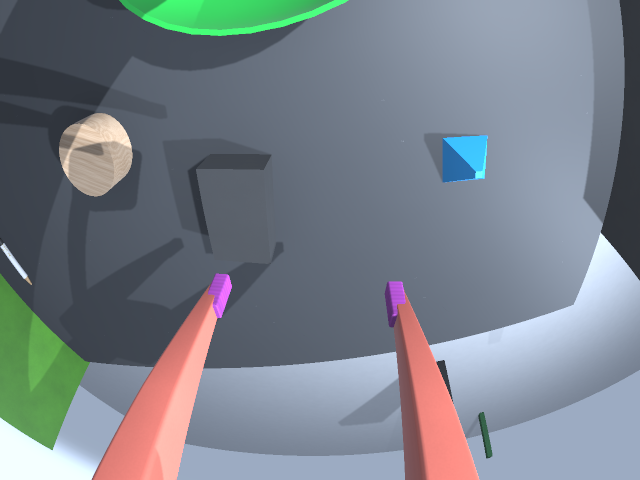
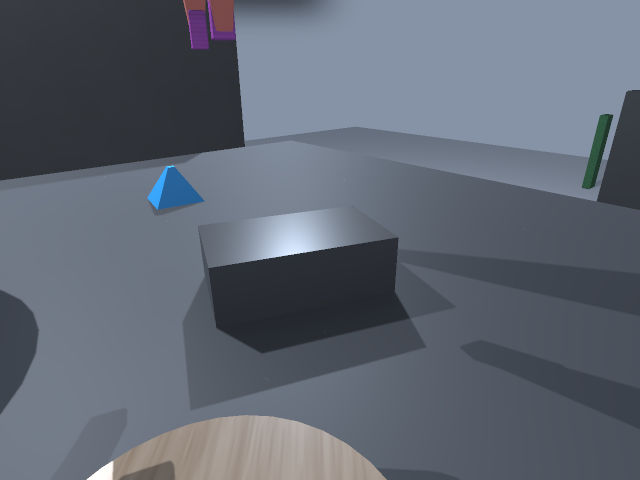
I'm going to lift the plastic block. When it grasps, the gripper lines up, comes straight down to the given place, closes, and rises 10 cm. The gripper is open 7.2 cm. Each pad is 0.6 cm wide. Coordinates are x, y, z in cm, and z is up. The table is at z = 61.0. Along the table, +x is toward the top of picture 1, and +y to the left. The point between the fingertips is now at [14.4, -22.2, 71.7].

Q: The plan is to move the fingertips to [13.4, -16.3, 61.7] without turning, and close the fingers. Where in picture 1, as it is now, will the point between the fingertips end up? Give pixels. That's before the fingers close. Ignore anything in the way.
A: [241, 194]

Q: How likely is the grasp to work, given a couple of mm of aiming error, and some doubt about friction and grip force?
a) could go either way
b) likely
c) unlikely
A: b
